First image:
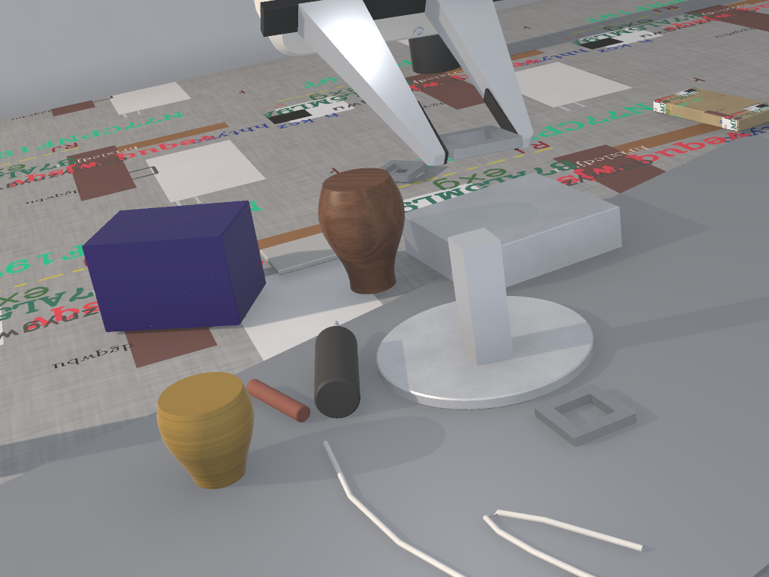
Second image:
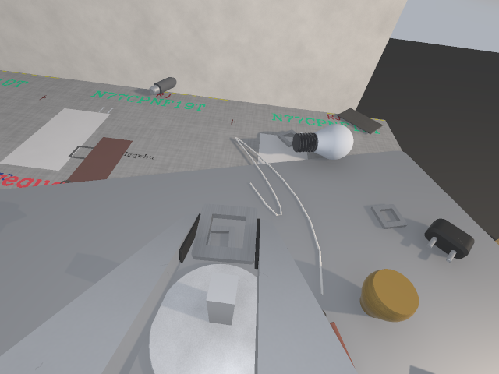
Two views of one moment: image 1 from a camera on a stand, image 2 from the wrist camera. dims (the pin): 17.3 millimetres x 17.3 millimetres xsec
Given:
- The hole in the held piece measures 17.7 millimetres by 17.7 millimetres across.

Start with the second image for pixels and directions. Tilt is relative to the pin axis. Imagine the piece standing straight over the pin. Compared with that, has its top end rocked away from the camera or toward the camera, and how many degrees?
Toward the camera, 3 degrees.
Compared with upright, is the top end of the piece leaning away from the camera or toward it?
toward
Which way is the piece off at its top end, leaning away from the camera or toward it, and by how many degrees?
Toward the camera, 3°
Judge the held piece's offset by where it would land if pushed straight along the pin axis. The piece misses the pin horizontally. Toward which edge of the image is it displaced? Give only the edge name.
right
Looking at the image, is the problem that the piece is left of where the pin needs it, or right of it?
It's right of it.
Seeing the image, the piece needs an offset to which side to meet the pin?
The left
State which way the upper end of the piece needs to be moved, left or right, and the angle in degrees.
Right, 4 degrees
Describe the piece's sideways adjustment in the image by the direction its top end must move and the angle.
Right, 4°
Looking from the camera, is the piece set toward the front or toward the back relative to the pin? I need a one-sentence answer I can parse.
It is set toward the back.
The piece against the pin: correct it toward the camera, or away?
toward the camera
